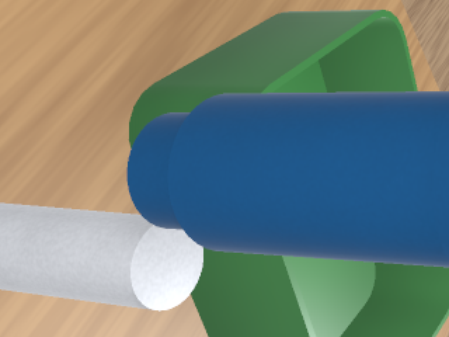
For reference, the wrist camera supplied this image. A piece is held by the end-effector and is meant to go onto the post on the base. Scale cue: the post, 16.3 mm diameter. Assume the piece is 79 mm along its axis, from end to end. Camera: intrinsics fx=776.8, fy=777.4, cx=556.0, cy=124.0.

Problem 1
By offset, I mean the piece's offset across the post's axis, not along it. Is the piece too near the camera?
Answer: Yes
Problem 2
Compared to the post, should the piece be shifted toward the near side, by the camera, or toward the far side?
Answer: Toward the far side, 4.0 mm.
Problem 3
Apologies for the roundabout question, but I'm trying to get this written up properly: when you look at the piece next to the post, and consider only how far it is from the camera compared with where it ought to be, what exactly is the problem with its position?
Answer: It's too close to the camera
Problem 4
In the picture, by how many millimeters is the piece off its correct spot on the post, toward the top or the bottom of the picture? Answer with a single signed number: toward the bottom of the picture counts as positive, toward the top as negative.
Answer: -16.2 mm
